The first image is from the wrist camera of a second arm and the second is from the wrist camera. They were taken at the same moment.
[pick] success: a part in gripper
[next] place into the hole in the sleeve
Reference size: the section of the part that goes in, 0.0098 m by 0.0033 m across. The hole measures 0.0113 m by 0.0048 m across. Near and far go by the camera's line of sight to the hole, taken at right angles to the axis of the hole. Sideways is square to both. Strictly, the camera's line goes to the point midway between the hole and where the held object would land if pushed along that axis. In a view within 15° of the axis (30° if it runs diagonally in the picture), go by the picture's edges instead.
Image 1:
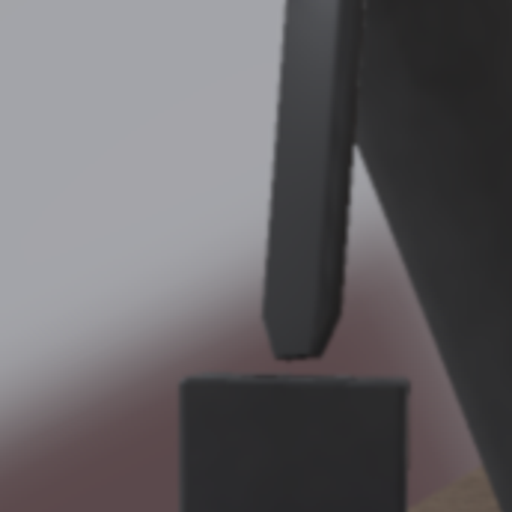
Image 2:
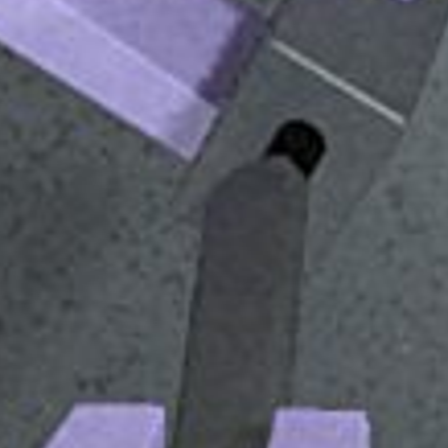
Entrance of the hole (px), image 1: (299, 377)
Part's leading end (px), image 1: (298, 357)
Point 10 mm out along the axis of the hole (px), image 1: (299, 272)
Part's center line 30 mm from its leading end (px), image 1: (321, 48)
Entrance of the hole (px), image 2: (283, 170)
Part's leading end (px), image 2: (260, 169)
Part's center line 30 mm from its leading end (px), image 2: (235, 396)
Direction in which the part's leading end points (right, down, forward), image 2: [0.02, -0.72, 0.69]
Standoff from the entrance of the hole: 1.9 mm
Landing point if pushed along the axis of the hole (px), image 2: (265, 159)
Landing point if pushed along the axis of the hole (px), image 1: (297, 378)
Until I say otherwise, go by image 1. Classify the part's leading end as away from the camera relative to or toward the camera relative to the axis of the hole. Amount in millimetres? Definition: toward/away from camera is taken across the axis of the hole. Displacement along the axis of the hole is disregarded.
Toward, 1.9 mm
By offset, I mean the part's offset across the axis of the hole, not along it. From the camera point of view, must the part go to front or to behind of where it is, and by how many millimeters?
To behind, 1.9 mm
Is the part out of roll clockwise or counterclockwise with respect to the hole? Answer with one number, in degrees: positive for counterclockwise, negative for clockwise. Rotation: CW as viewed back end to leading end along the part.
-41.8
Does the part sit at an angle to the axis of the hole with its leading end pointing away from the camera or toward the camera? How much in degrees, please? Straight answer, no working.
Toward, 11.8 deg
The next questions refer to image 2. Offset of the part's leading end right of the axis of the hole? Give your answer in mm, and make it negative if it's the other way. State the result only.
-1.9
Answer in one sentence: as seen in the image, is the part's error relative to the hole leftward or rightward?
Its error is leftward.
